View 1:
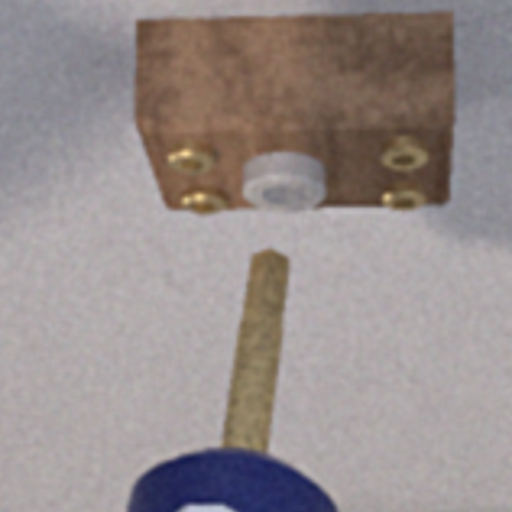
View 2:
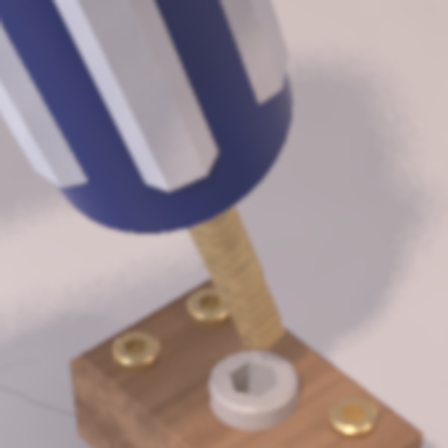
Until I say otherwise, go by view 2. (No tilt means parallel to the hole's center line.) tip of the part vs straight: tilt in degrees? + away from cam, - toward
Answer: +18°
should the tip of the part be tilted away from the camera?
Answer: no
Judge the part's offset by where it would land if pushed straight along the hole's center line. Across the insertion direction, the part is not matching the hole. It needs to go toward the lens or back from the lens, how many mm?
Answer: Back from the lens, 1.1 mm.
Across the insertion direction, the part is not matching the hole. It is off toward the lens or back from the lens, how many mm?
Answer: Toward the lens, 1.1 mm.
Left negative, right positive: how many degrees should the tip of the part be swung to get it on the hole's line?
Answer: -13°
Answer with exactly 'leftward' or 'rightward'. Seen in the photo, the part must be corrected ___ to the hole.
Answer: leftward
